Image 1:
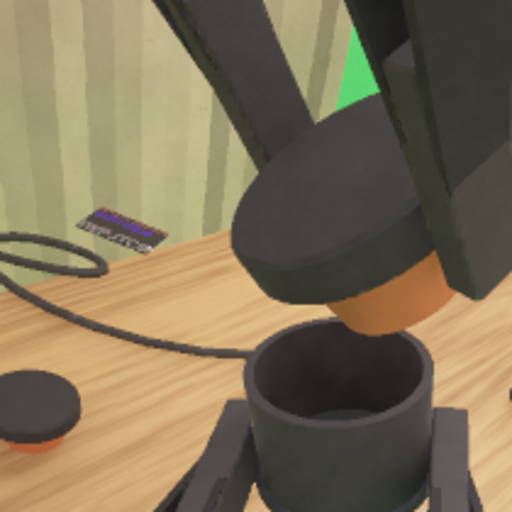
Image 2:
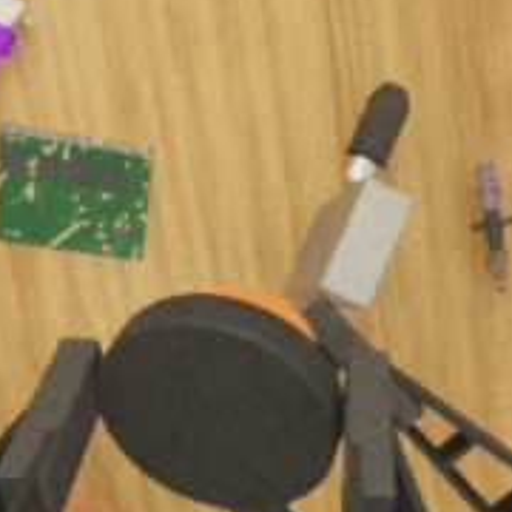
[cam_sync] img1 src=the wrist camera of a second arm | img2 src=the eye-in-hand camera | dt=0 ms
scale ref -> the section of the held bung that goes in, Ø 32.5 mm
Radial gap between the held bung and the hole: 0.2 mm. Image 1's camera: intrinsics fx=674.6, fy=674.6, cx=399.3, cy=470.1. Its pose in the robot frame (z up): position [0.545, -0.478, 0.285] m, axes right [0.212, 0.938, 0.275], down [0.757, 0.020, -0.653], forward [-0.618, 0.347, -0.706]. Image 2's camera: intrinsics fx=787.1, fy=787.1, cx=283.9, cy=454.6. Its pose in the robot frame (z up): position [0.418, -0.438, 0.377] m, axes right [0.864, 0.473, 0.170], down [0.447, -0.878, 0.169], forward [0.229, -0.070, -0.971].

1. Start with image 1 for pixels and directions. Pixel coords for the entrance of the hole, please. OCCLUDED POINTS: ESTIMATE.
(339, 366)
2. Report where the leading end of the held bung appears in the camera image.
(404, 279)
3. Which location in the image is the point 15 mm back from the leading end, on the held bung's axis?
(368, 215)
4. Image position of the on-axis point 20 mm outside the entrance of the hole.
(332, 270)
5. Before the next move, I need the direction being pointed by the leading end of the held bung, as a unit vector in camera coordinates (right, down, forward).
[0.42, 0.54, 0.72]
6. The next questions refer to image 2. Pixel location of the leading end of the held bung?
(249, 347)
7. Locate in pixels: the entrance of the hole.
(251, 406)
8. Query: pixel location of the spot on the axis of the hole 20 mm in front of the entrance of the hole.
(242, 434)
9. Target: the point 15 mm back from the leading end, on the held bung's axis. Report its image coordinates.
(227, 393)
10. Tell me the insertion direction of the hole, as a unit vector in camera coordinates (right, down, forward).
[0.06, -0.33, 0.94]
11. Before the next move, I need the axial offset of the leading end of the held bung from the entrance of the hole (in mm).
12.9 mm
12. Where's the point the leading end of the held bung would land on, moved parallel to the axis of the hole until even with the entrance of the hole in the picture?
(255, 334)
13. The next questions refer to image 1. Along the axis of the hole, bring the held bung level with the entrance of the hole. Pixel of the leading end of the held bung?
(403, 337)
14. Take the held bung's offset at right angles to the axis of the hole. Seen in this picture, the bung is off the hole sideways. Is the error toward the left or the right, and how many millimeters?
Toward the right, 13.0 mm
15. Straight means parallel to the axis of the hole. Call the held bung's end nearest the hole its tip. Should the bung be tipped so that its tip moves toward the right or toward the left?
Its tip should move toward the left.
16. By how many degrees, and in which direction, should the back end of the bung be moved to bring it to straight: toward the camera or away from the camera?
8°, away from the camera
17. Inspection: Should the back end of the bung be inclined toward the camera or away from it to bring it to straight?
The back end should be inclined 8° away from the camera.
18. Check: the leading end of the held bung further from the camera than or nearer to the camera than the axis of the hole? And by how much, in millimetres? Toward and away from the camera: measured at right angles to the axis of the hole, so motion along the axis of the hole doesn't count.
Further, 9.6 mm
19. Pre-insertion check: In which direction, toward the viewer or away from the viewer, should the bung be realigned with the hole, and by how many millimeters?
Toward the viewer, 9.6 mm
